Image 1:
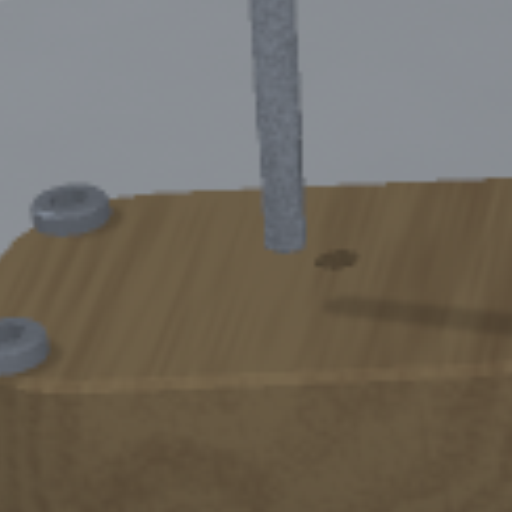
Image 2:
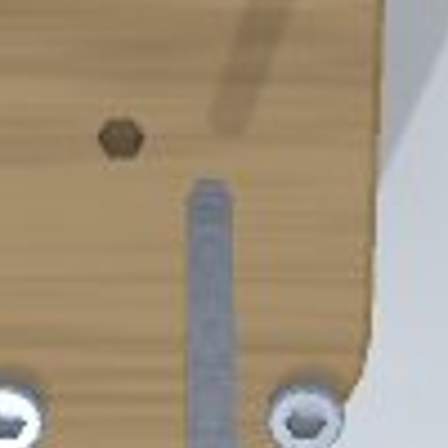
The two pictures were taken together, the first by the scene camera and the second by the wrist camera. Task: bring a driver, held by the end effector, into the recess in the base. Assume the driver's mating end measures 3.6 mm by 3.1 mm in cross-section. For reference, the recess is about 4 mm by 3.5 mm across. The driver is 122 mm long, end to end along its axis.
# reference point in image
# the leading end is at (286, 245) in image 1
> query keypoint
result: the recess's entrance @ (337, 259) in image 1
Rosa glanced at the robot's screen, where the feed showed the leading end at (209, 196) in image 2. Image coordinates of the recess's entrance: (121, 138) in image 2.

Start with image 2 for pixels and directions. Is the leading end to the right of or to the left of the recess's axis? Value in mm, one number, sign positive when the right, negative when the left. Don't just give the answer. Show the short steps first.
Leading end at (209, 196), recess at (121, 138)
Gap along the axis ≈ 4.9 mm
Pushed straight in, it lands at (209, 169)
Its miss has a component of 89.7 px to the right
Scale that way ≈ 12.48 px/mm
Offset = 89.7 / 12.48 = 7.2 mm
Answer: +7.2
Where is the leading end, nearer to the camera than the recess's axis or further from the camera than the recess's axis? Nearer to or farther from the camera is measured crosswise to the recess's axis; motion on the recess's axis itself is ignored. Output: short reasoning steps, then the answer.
Image 2: leading end at (209, 196), recess at (121, 138)
Image 1: leading end at (286, 245), recess at (337, 259)
Let g be the gap along the axis, d the offset away from image 2's camera, and s the offset to the right in image 2
s ≈ 7.2 mm
In image 2 it looks 4.0 mm out along the axis: 0.42 g + 0.91 d - 0.03 s = 4.0
In image 1 it looks 1.7 mm out along the axis: 0.9 g + 0.1 d - 0.41 s = 1.7
Solving: g = 4.9 mm, d = 2.4 mm
Answer: Further
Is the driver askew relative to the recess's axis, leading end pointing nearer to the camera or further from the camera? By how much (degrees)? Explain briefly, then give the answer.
Leading end at (209, 196)
30 mm back along its center line: (209, 354)
If it were straight, that would be at (208, 385)
The difference has a component of 30.8 px nearer to the camera
At about 12.54 px/mm, that's 30.8 / 12.54 = 2.5 mm
Its tail end leans asin(2.5 / 30) = 5° that way, so its leading end points further from the camera
Answer: Further, 5 deg
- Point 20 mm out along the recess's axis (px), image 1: (307, 38)
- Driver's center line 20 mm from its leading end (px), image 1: (273, 17)
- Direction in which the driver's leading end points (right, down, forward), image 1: [-0.03, 0.87, 0.49]
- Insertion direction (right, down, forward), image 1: [0.05, 0.87, 0.49]
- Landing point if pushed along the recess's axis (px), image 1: (293, 299)
